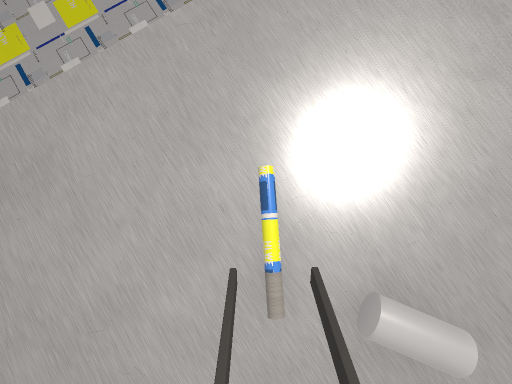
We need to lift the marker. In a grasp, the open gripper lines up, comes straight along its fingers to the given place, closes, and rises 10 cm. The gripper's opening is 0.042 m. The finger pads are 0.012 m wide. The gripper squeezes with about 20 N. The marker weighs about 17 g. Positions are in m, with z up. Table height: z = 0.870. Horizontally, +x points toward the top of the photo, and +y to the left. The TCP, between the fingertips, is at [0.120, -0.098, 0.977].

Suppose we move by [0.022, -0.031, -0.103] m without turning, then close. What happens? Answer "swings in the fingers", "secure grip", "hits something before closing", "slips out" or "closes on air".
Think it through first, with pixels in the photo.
Open fingertips: [277, 235] and [320, 234]
Their height above the table: 0.004 m
Way in: a finger hits the marker at [274, 249].
Answer: hits something before closing
